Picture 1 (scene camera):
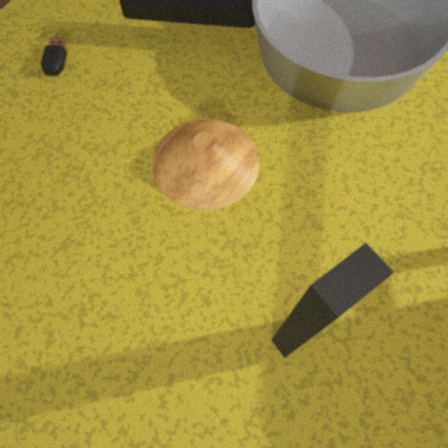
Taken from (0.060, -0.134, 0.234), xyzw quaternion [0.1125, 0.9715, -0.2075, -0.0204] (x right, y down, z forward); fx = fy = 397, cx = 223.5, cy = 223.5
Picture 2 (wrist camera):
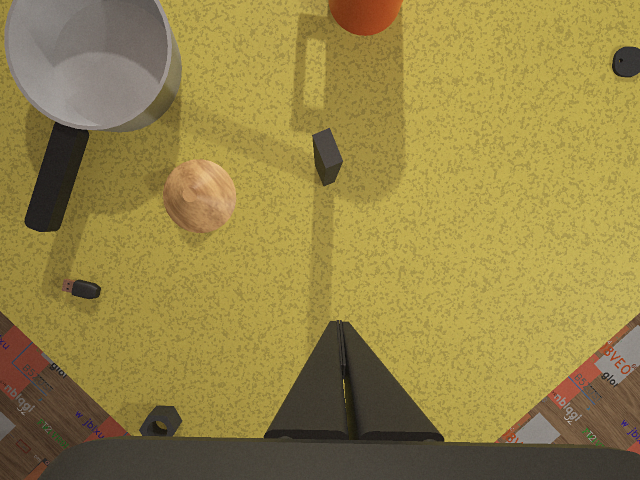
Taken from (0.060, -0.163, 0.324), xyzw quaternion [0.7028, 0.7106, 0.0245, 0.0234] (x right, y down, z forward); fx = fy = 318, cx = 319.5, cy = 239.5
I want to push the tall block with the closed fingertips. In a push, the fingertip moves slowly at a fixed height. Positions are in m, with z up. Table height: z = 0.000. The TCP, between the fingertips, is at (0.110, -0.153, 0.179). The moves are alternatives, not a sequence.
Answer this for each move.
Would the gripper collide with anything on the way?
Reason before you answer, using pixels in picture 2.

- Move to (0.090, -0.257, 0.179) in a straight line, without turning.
Path of the gripper's tip: (338, 326) to (114, 281)
Height above the table: 0.179 m to 0.179 m
Nothing is in the way.
Answer: No

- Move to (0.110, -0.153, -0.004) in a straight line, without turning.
Path of the gripper's tip: (338, 326) to (328, 266)
Height above the table: 0.179 m to -0.004 m
After 0.179 m, a finger hits the table at (327, 270).
Answer: Yes

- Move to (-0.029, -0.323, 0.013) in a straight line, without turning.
Path of the gripper's tip: (338, 326) to (153, 123)
Height above the table: 0.179 m to 0.013 m
After 0.268 m, a finger hits the pan at (131, 117).
Answer: Yes
